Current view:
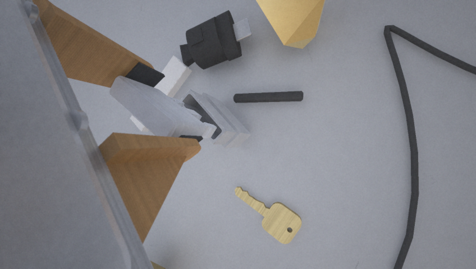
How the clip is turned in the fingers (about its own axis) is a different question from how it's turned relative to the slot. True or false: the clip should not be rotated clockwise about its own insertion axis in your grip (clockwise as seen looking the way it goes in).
False
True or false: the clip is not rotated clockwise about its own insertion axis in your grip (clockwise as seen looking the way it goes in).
True
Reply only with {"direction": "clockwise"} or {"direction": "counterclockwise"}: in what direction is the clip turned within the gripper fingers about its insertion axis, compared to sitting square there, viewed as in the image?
{"direction": "counterclockwise"}
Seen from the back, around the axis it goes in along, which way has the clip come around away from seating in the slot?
Counterclockwise
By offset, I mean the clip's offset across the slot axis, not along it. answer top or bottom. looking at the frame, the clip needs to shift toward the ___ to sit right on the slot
top
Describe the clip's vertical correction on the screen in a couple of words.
Move it up
